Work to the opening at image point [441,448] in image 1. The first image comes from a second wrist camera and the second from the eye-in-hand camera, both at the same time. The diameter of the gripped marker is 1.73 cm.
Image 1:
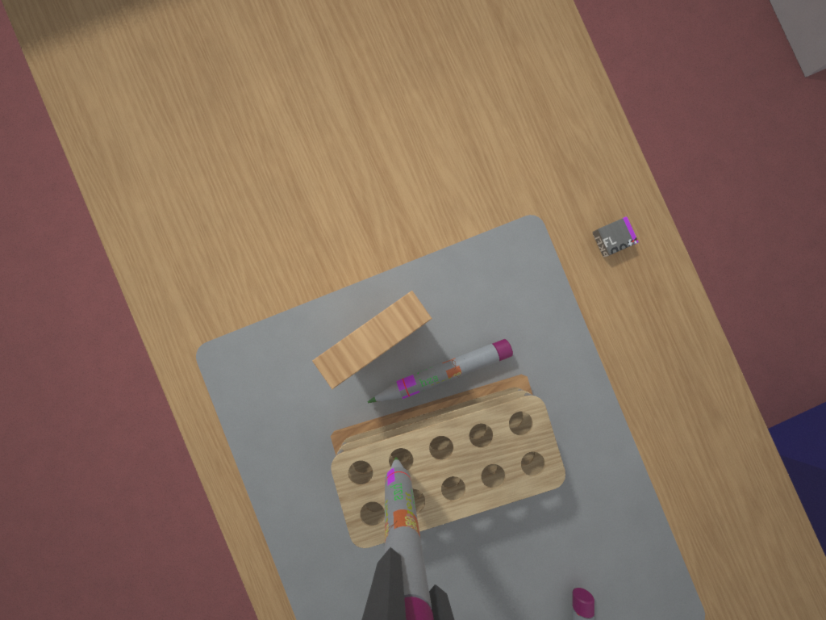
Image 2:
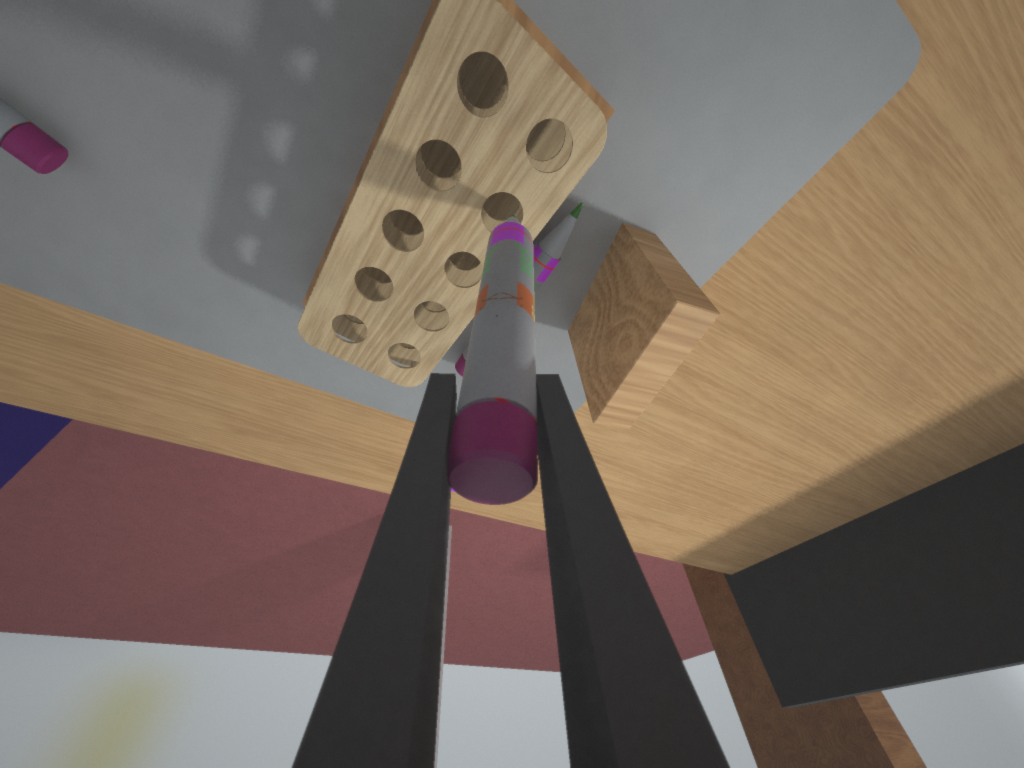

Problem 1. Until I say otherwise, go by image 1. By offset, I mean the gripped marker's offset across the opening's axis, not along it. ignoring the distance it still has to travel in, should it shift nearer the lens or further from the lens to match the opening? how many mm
nearer the lens, 2.4 mm
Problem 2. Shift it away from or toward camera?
Toward
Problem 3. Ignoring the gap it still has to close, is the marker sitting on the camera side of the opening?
No
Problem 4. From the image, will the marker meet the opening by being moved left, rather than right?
No
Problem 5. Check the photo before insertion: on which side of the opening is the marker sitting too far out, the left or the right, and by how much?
The left, 35.0 mm
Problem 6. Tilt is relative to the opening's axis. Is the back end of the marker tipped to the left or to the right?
right
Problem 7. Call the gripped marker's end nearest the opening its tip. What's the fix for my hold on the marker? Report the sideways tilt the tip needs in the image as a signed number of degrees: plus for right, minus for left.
3°
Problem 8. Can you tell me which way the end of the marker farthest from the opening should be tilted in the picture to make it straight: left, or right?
Left
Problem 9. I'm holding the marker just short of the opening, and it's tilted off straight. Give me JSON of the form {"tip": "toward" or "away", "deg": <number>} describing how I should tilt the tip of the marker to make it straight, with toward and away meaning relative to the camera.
{"tip": "away", "deg": 3}
